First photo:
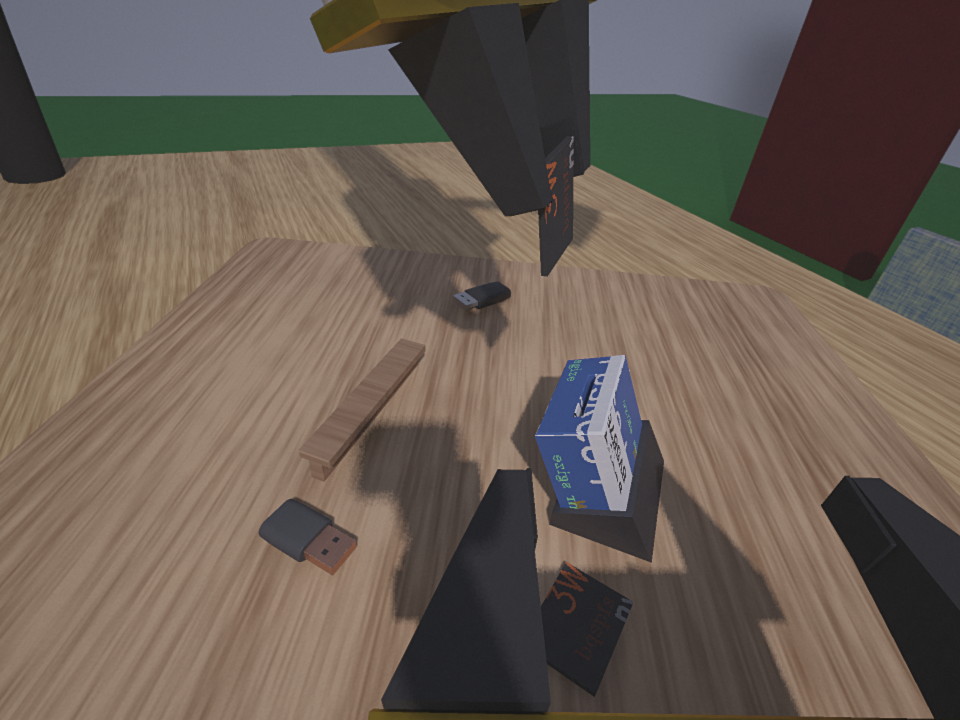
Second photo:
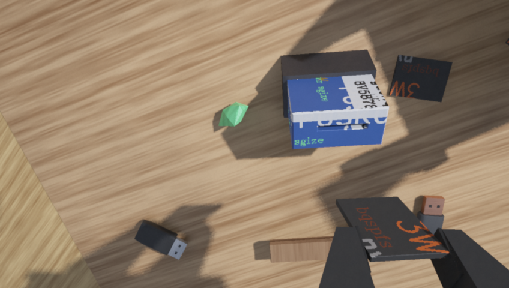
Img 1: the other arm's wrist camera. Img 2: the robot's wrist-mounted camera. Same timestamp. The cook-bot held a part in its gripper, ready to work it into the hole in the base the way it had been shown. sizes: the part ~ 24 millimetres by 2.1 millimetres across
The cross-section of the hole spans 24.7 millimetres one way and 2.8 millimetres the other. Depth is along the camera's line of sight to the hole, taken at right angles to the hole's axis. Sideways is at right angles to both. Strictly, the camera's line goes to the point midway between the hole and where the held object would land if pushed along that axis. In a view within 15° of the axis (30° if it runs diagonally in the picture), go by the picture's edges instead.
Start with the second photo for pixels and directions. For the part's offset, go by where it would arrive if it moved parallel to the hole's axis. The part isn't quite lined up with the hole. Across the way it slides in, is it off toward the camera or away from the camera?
toward
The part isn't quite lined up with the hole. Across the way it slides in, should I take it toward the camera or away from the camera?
away
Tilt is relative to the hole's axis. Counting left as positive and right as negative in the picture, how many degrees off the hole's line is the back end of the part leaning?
-12°
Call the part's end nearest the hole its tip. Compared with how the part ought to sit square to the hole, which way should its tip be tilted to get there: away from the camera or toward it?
Toward it
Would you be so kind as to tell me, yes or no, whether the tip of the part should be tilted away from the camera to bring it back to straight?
No
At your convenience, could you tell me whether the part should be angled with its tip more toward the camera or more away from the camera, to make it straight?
Toward
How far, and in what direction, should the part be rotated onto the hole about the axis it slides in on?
6 degrees counterclockwise
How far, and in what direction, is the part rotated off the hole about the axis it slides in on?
6 degrees clockwise
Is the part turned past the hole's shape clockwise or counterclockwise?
clockwise
